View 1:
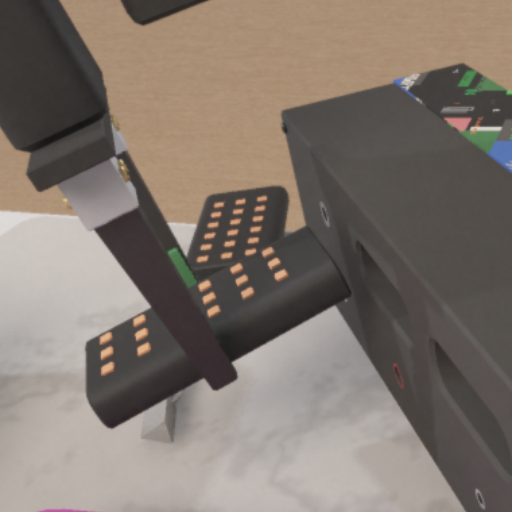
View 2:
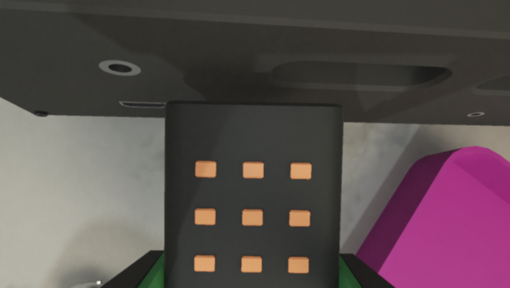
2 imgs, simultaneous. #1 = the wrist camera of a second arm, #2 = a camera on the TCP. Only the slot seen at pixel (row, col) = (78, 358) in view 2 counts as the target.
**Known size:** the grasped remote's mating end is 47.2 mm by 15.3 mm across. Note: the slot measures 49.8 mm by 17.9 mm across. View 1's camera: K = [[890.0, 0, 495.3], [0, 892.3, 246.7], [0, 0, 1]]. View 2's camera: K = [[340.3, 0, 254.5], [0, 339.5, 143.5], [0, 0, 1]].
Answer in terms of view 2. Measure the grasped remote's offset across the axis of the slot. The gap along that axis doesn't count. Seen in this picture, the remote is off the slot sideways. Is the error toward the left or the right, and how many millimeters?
Toward the left, 28.8 mm
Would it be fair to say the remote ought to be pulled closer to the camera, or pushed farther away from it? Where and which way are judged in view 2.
pushed
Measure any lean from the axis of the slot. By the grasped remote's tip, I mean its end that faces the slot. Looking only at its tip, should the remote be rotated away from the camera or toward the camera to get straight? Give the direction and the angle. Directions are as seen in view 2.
Away from the camera, 12°
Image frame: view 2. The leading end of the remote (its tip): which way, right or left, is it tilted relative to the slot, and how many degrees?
Right, 4°
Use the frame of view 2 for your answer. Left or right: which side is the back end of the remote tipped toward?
Left
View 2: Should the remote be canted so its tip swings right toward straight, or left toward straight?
Left
